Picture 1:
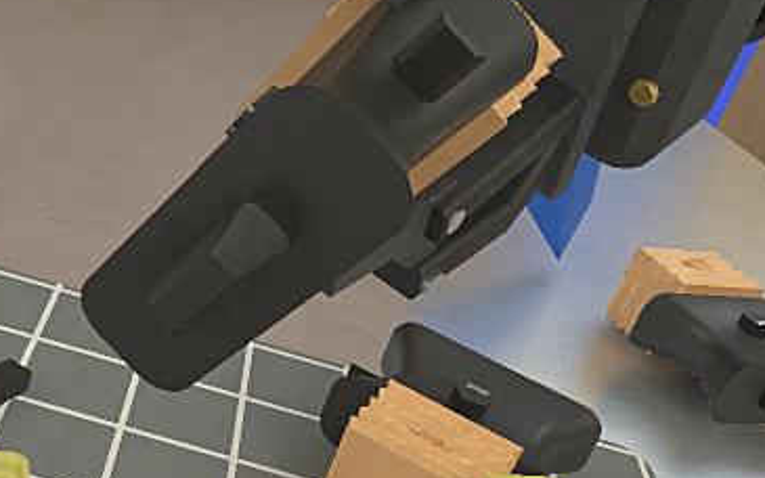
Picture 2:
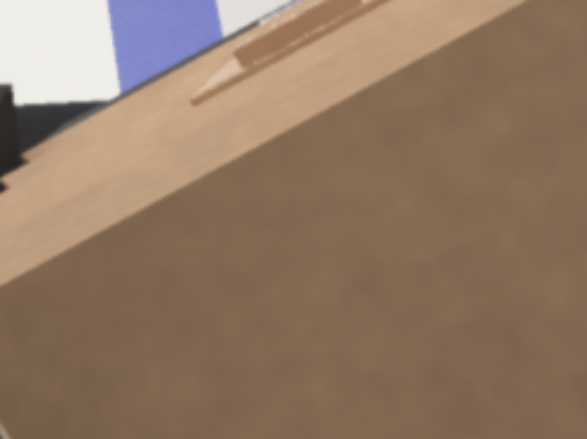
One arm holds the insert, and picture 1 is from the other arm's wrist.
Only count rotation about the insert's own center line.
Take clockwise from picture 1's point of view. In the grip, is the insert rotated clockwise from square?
yes
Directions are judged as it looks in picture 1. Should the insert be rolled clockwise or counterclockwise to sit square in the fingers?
counterclockwise
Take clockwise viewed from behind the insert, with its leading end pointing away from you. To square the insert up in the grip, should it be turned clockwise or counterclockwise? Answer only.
clockwise
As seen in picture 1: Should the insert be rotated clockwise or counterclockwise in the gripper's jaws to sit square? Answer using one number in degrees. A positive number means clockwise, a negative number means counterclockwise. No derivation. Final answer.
-28.7
